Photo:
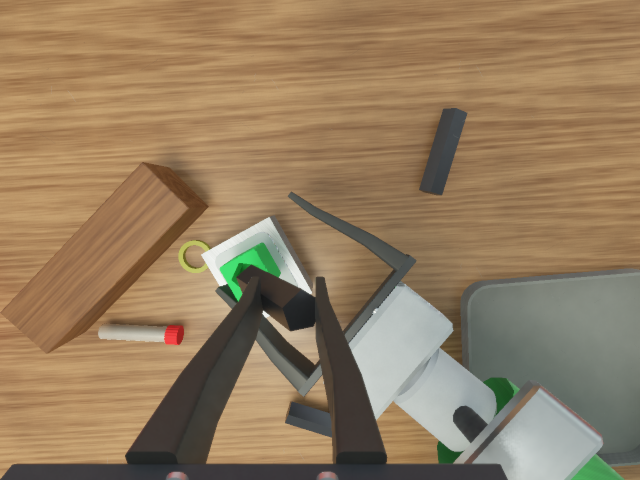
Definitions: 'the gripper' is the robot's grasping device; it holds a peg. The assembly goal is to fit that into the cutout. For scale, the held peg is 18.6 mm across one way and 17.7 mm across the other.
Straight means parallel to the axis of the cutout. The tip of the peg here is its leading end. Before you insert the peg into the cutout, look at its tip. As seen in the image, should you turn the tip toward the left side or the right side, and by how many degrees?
The right side, 30 degrees

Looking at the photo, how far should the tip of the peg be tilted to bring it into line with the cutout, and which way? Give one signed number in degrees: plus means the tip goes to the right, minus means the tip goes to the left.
30°

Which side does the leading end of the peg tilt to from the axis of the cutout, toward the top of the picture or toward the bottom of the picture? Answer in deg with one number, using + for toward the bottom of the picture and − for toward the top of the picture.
1

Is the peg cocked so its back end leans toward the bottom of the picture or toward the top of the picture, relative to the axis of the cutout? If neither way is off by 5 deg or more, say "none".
none

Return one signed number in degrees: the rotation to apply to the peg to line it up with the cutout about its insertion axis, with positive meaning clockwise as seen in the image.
-29

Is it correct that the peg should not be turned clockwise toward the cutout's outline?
Yes

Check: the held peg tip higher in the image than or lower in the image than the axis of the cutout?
higher

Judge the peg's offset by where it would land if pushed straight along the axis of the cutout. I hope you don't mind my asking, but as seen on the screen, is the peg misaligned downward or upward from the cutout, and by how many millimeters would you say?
Upward, 3.7 mm

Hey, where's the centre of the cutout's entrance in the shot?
(247, 276)

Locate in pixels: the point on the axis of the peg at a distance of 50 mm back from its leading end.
(286, 301)

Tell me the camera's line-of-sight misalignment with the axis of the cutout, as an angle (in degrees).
18 deg

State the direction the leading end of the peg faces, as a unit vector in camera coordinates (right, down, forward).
[-0.50, -0.10, 0.86]

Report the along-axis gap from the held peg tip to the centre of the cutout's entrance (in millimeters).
24.2 mm

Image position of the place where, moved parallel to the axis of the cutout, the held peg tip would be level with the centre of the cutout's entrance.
(258, 271)

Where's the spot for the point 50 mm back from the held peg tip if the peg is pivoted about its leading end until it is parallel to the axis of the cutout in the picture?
(229, 307)
